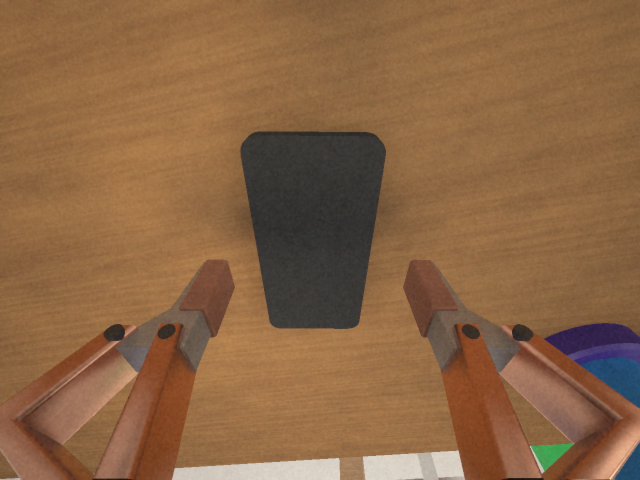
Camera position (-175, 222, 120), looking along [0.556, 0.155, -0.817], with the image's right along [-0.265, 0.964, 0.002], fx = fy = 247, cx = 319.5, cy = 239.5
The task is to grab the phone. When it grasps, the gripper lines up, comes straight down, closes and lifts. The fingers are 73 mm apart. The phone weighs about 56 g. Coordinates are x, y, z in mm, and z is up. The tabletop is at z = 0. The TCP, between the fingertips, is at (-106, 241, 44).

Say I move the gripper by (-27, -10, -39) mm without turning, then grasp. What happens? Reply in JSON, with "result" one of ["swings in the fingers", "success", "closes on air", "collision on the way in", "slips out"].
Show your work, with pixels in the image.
Open fingertips: (238, 174) and (389, 175)
Their height above the table: 5 mm
Way in: clear.
The fingers overlap it by 3 mm from their tips.
Width at the pads: 64 mm
Once gripped, the pads press on it head-on.
Weight: about 56 g
Center of mass: (314, 253), 49 mm horizontally from the middle of where it's gripped
The pads can hold that.
Answer: {"result": "success"}
